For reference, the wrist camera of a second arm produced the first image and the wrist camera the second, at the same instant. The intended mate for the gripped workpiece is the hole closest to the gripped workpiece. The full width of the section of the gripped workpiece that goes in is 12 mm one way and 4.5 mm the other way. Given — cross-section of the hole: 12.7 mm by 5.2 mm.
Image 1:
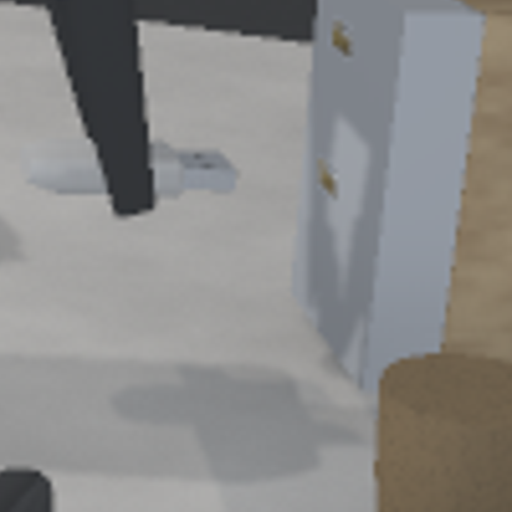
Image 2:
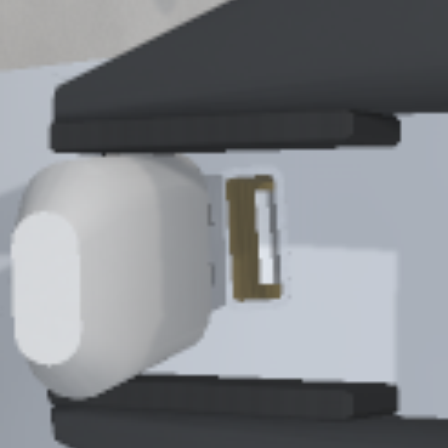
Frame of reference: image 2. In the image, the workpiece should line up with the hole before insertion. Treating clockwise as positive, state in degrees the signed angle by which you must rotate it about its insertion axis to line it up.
-4°
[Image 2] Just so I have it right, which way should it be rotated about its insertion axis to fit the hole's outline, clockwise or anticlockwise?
Anticlockwise
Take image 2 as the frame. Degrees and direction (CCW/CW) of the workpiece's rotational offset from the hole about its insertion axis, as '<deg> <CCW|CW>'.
4 CW
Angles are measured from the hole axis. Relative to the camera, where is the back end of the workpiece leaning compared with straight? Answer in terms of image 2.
Toward the camera
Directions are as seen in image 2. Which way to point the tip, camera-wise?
Toward the camera.
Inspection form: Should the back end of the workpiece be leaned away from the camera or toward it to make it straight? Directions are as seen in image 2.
The back end should be leaned 3° away from the camera.
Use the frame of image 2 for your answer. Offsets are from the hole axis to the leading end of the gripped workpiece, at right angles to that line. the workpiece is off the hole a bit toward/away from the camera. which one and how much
toward, 1.5 mm
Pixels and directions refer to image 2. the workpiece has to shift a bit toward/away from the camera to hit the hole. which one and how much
away, 1.5 mm
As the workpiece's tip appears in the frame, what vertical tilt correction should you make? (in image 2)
Tip tilted down
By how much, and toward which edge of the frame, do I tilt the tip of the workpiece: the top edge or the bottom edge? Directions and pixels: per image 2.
5° toward the bottom edge
